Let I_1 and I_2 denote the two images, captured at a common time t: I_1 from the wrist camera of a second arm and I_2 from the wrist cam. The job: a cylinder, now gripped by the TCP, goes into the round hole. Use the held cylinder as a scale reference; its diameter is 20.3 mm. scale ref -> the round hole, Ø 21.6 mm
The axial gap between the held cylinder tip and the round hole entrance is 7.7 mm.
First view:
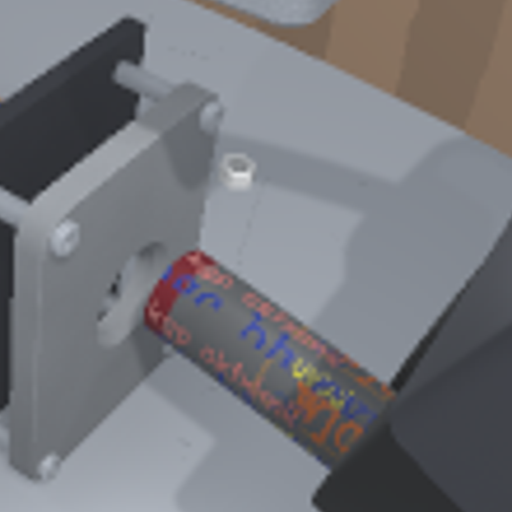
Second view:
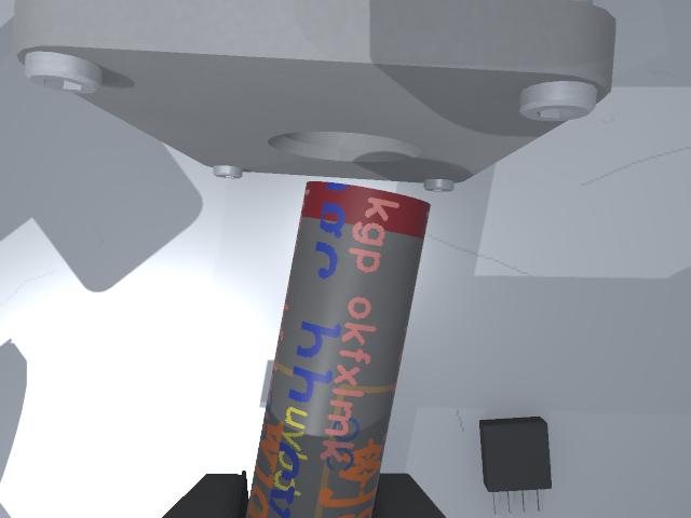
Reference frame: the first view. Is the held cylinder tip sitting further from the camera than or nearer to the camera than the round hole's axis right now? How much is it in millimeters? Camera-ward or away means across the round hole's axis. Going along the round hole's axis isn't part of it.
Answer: 0 mm
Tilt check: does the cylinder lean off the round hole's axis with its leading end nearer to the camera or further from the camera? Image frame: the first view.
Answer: further
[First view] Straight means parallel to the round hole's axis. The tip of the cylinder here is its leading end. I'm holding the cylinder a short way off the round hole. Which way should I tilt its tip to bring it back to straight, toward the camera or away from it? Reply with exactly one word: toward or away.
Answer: toward
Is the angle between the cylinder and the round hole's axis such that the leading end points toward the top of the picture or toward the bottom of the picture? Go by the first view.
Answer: up
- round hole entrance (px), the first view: (132, 295)
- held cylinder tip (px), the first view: (175, 290)
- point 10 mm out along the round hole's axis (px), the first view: (171, 317)
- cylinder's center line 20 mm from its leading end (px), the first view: (248, 344)
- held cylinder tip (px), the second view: (368, 194)
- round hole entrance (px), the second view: (344, 148)
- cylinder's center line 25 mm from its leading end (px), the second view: (340, 345)
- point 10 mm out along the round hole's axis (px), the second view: (340, 208)
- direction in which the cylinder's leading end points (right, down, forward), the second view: [0.18, -0.98, -0.04]
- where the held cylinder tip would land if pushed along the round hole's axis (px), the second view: (371, 146)
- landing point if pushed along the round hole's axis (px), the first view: (146, 273)
